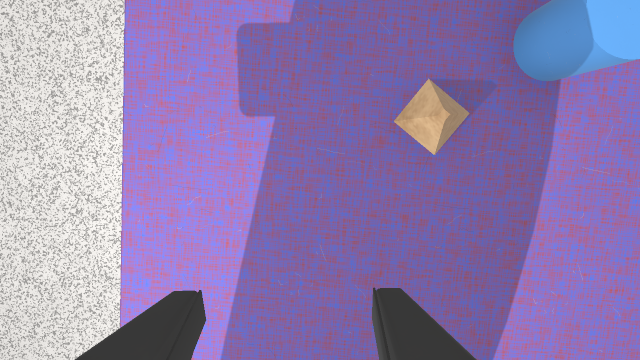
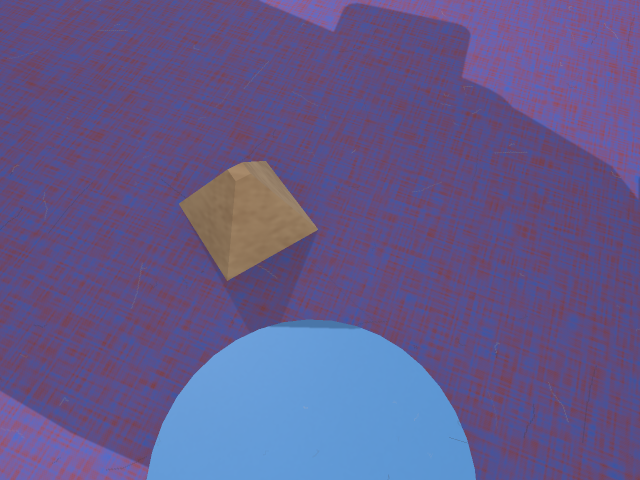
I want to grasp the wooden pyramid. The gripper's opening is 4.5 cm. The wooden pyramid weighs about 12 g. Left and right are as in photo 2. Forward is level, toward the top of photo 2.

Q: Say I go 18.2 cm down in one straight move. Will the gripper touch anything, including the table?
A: No
